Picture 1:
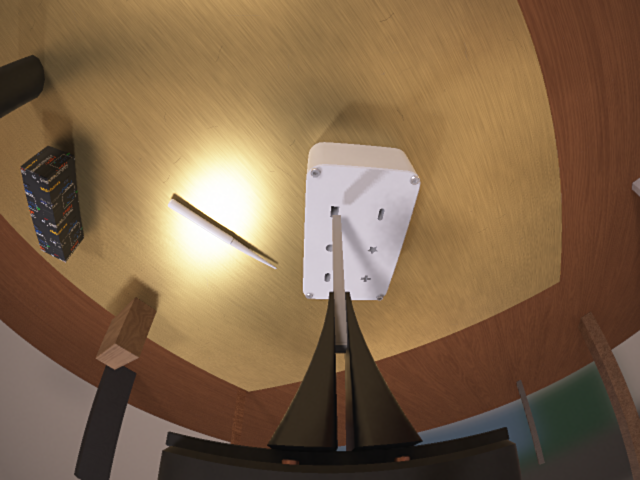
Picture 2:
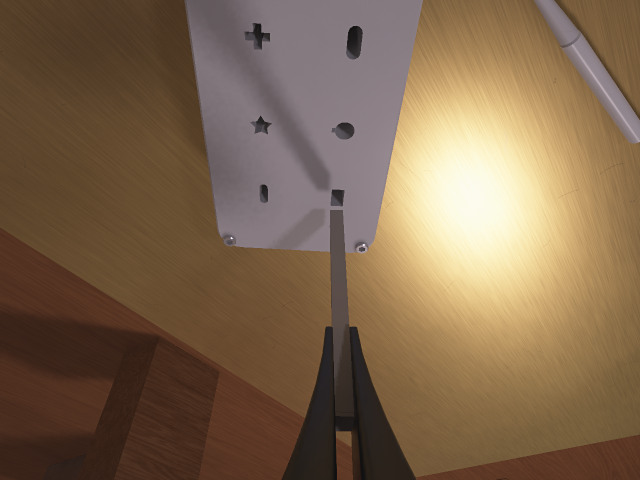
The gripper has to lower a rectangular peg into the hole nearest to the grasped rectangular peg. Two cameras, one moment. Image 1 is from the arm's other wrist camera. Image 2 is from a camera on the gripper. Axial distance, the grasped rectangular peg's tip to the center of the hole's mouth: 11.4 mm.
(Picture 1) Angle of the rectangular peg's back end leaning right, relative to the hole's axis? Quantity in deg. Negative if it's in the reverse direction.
-1
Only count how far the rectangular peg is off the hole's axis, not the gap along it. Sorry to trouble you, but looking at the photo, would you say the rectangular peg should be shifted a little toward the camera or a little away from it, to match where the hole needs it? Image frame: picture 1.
away
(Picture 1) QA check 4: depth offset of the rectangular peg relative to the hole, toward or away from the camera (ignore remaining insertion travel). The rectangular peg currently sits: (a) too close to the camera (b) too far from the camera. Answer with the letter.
a
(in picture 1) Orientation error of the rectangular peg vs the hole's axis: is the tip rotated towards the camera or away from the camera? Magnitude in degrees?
Towards, 2°
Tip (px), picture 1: x=336, y=220
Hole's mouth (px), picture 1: x=334, y=211
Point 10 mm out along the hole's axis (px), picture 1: x=335, y=221
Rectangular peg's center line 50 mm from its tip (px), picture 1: x=338, y=284
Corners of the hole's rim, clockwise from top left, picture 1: x=331, y=206, x=339, y=206, x=338, y=217, x=330, y=217
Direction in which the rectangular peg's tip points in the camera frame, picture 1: [0.00, -0.67, 0.74]
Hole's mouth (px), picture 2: x=337, y=197
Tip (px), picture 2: x=336, y=218
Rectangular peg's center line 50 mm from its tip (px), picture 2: x=339, y=316
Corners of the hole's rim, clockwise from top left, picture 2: x=331, y=189, x=344, y=190, x=342, y=206, x=330, y=205
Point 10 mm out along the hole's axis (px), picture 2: x=337, y=213
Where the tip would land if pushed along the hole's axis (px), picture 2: x=336, y=200
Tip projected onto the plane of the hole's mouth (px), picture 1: x=335, y=210
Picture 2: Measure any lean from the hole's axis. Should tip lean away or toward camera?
toward
